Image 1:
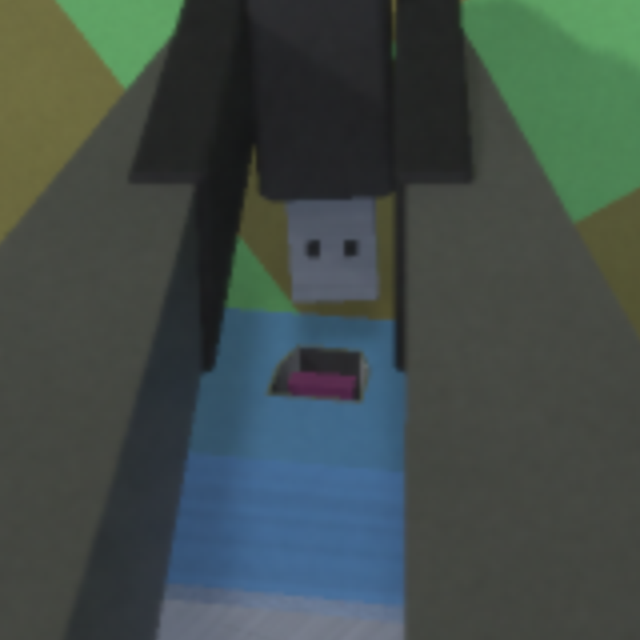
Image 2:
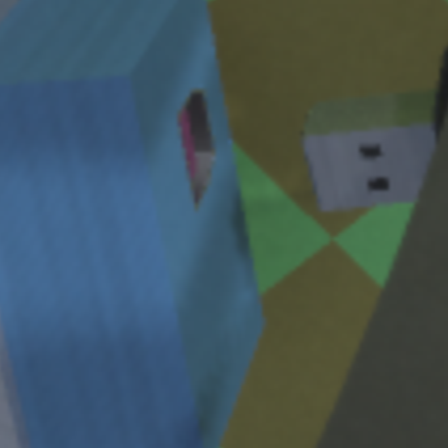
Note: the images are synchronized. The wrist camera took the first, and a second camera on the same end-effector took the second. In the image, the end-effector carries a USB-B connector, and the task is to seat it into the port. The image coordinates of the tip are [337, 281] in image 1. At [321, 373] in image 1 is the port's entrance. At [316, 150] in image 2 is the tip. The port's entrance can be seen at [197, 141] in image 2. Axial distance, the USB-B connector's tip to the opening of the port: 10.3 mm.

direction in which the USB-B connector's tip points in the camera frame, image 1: [0.04, 0.95, 0.31]
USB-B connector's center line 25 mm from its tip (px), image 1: [323, 41]
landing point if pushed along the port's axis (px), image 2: [200, 158]
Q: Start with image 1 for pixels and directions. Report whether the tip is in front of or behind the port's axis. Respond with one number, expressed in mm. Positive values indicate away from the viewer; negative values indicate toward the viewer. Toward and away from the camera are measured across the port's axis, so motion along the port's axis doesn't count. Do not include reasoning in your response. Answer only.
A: 0
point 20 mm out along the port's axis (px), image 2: [422, 126]
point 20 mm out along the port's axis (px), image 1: [318, 190]
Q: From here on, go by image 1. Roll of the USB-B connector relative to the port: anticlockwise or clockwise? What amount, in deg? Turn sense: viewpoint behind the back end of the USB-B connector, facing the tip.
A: anticlockwise, 8°
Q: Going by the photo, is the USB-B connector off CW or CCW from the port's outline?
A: It's off 8° CCW.
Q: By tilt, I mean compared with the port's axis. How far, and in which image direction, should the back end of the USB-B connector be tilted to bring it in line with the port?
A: 2° to the right
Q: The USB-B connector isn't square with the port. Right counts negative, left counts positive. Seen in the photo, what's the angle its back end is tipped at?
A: 2°
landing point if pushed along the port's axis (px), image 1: [338, 374]
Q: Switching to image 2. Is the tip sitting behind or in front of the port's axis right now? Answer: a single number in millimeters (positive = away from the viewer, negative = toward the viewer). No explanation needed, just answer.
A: 1
